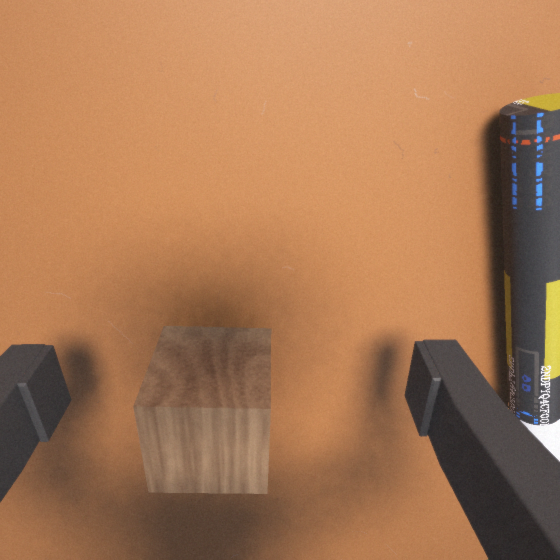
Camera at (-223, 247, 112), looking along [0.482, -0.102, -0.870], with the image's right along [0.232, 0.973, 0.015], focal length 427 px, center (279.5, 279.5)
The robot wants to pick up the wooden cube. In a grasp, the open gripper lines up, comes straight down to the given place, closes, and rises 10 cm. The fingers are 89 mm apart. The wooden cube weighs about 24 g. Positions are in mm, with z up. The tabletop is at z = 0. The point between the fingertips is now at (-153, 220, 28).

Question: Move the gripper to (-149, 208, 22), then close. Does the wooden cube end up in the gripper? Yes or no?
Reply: Yes

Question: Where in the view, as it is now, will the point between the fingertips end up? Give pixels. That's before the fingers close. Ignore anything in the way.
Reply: (199, 375)

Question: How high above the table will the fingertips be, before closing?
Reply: 22 mm

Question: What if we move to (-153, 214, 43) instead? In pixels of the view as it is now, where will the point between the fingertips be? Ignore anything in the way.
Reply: (208, 419)

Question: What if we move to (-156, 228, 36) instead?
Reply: (264, 379)

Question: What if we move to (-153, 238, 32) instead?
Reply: (307, 368)
